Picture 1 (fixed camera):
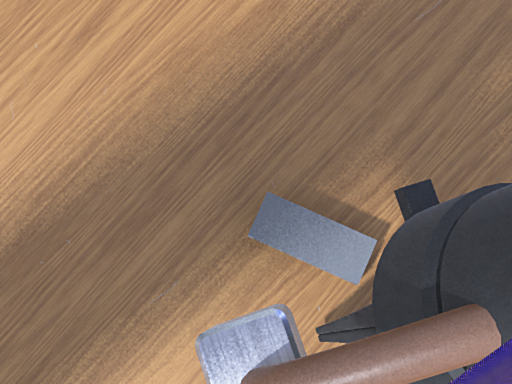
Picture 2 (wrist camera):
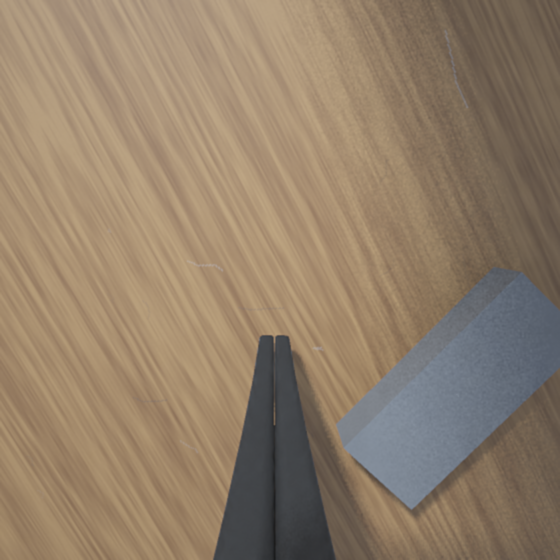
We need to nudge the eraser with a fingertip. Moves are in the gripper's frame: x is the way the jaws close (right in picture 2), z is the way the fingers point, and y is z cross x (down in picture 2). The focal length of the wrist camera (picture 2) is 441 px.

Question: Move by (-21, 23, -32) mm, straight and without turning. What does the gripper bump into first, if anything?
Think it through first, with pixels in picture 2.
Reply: Path of the gripper's tip: (274, 349) to (159, 551)
Height above the table: 4 mm to 26 mm
Nothing is in the way.
Answer: Nothing

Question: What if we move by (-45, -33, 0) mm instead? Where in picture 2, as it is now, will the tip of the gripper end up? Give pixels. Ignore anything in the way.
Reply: (38, 205)

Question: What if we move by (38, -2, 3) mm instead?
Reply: (438, 335)
